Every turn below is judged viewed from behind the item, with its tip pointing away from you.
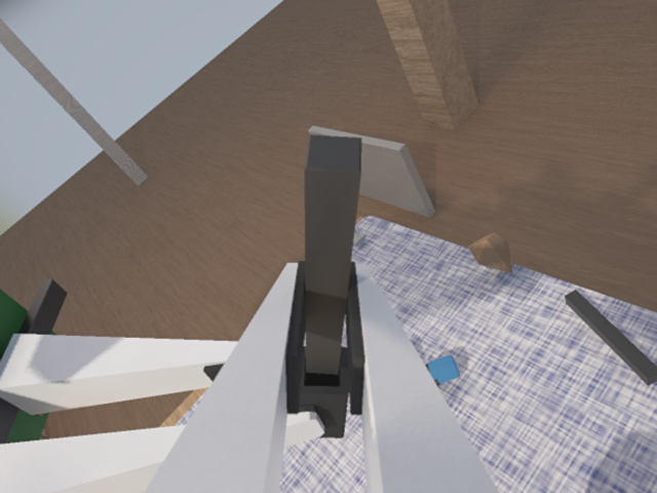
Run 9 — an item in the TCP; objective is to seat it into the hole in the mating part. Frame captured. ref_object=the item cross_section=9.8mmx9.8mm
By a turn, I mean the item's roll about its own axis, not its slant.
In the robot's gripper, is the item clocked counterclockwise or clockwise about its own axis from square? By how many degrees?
2° clockwise
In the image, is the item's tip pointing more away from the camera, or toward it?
Away
